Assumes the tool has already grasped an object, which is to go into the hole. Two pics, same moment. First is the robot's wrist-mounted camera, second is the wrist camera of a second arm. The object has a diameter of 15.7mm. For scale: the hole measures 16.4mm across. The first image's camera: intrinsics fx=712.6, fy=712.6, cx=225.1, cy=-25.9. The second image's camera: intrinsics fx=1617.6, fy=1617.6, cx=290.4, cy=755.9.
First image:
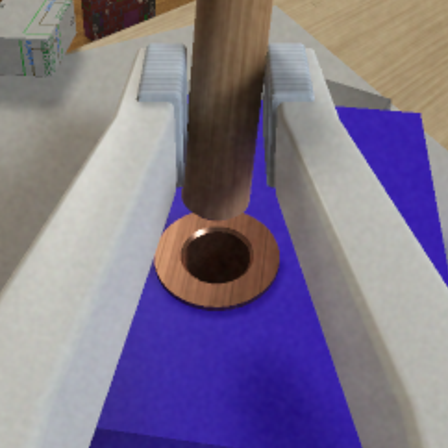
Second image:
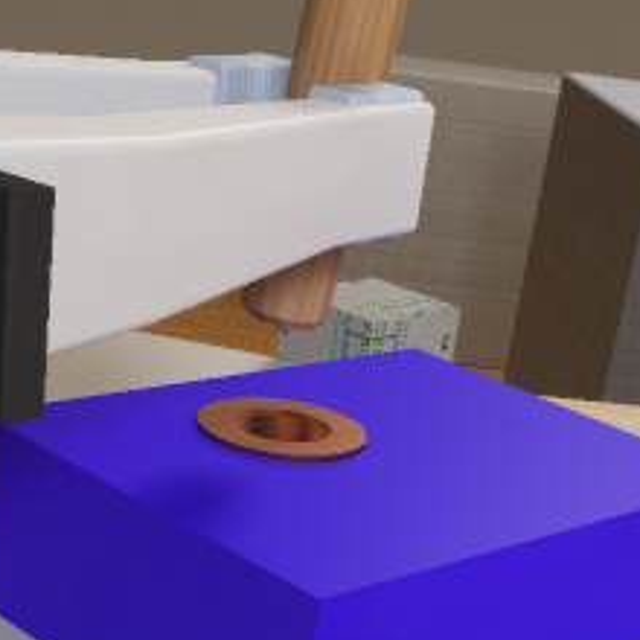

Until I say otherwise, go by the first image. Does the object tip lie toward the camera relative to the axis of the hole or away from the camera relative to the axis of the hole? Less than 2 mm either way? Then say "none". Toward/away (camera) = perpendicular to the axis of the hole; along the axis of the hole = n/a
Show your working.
The first image: tip at [214, 203], hole at [217, 253]
The second image: tip at [281, 318], hole at [282, 425]
Let g be the gap along the axis, d the offset away from the first image's camera, and s the offset to the right in the first image
s ≈ -0.4 mm
In the first image it looks 10.8 mm out along the axis: 0.69 g + 0.73 d = 10.8
In the second image it looks 17.9 mm out along the axis: 0.95 g + 0.25 d - 0.18 s = 17.9
Solving: g = 19.8 mm, d = -3.9 mm
Answer: toward

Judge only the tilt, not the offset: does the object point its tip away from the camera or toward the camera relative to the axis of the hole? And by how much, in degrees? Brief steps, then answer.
If it were straight, the object would be seen about 47° from end-on
It's seen about 51° from end-on
Its upper end leans 51 - 47 = 4° away from the camera, so its tip points toward the camera
Answer: toward, 4°

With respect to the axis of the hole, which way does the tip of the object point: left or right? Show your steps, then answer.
Tip at [214, 203]
50 mm back along its center line: [234, 5]
If it were straight, that would be at [213, 12]
The difference has a component of 21.1 px right
At about 4.92 px/mm, that's 21.1 / 4.92 = 4.3 mm
Its upper end leans asin(4.3 / 50) = 5° that way, so its tip points left
Answer: left

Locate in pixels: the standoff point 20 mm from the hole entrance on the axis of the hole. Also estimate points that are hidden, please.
[216, 191]

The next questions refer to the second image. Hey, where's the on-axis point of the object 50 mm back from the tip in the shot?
[354, 11]

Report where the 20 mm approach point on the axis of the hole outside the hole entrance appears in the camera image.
[296, 315]

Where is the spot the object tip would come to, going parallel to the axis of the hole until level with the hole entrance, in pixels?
[267, 428]

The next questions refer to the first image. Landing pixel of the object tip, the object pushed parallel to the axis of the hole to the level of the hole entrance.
[215, 266]
